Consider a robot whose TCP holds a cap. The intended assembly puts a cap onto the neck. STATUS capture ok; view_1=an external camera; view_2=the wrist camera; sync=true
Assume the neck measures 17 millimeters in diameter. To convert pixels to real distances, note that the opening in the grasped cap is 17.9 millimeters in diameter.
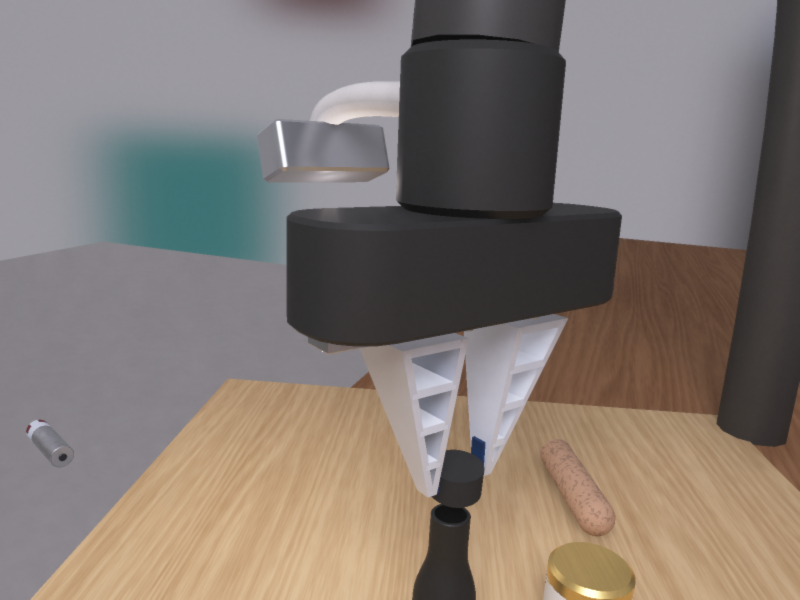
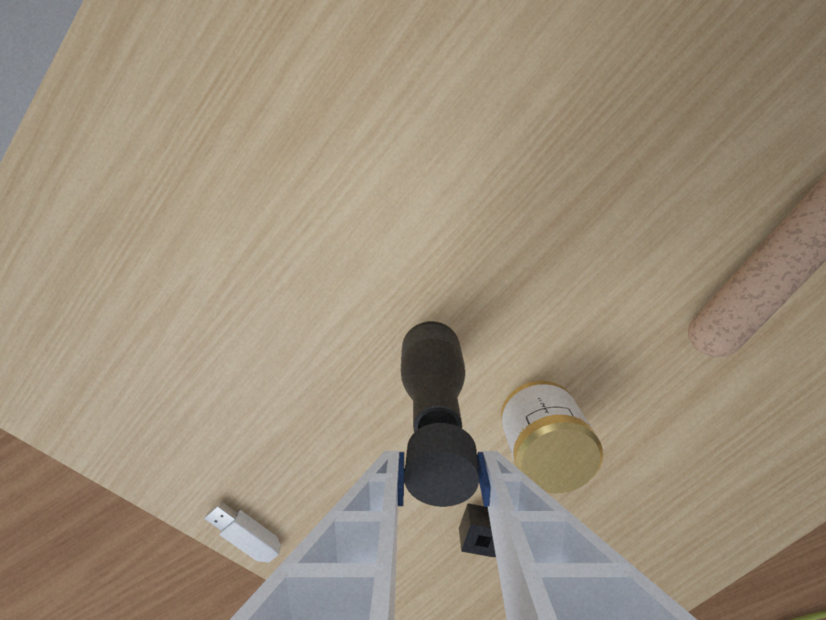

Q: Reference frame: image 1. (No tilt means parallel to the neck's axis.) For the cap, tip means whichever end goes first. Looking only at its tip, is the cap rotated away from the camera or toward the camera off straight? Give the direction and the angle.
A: Away from the camera, 6.7°
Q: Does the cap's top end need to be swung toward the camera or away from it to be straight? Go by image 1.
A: The top end needs to be swung away from the camera.
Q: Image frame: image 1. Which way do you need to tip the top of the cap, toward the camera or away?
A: away
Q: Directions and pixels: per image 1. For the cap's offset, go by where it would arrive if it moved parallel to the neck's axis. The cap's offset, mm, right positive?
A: 0.8 mm
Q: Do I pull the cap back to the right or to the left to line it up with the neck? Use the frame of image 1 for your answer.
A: left
